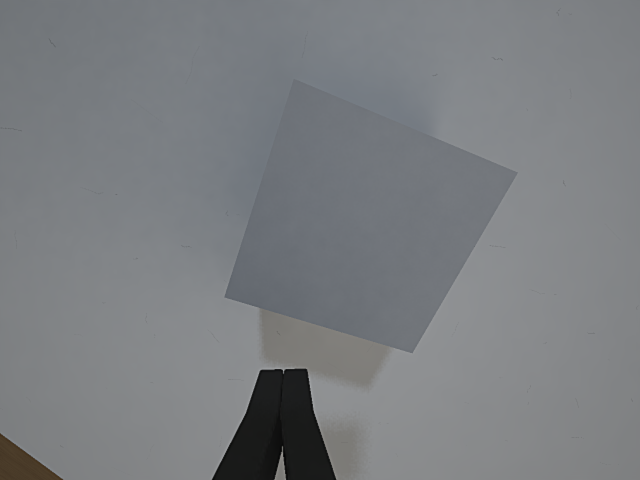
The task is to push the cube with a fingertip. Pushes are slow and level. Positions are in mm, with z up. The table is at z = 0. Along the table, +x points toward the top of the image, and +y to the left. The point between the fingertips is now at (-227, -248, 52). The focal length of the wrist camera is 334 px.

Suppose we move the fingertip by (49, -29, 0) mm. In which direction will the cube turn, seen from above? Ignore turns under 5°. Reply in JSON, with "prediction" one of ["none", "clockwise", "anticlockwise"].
{"prediction": "anticlockwise"}
